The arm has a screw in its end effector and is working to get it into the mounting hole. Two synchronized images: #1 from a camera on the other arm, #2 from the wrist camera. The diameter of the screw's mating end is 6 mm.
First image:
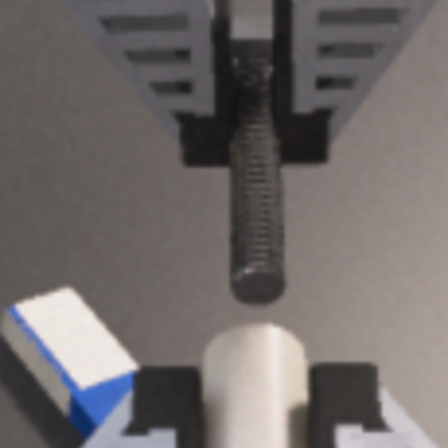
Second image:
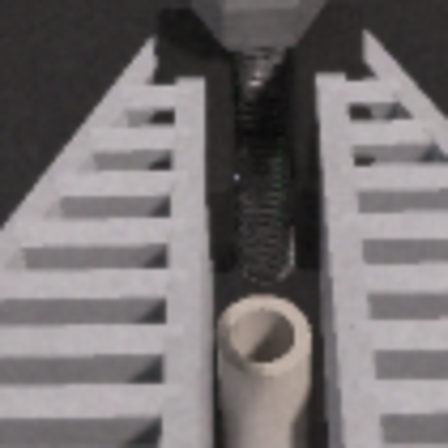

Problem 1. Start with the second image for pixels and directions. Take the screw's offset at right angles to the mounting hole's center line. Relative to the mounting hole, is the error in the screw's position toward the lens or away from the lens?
Away from the lens

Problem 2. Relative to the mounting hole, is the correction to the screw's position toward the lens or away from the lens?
Toward the lens

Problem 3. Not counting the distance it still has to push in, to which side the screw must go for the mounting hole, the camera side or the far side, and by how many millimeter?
To the camera side, 1.1 mm.

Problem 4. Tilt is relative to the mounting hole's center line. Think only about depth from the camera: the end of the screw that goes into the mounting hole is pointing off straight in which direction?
Away from the camera

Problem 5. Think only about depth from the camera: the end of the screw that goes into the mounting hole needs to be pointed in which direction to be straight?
Toward the camera

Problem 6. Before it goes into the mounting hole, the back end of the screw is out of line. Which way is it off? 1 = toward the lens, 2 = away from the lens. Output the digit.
1
